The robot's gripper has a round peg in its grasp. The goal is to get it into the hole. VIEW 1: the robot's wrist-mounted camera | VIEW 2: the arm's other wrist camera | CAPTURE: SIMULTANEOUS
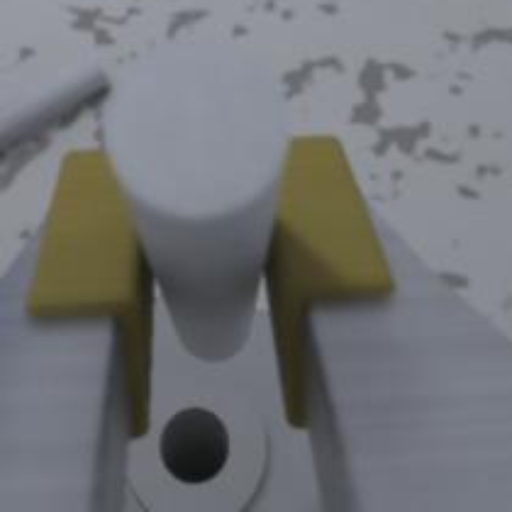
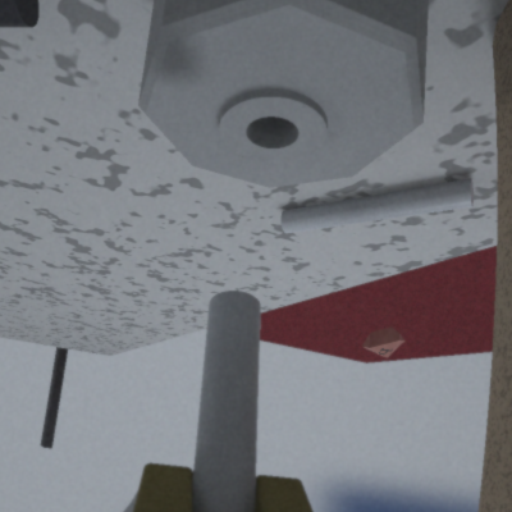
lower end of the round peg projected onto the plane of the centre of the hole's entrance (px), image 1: (220, 442)
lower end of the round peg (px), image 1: (213, 318)
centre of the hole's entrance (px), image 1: (194, 444)
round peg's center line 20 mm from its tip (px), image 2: (228, 404)
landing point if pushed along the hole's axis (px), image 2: (253, 131)
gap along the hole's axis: 36.4 mm
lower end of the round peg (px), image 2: (234, 306)
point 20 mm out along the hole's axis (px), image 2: (263, 226)
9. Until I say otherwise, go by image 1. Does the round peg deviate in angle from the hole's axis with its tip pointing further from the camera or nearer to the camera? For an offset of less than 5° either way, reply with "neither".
further
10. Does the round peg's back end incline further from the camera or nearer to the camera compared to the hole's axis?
nearer
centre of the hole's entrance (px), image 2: (272, 133)
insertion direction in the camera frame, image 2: [0.11, -0.98, 0.16]
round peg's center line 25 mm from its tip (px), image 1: (210, 282)
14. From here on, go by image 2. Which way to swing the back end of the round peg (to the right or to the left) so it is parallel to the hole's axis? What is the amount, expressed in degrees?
2° left
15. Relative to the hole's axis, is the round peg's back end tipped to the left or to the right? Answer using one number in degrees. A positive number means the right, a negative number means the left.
+2
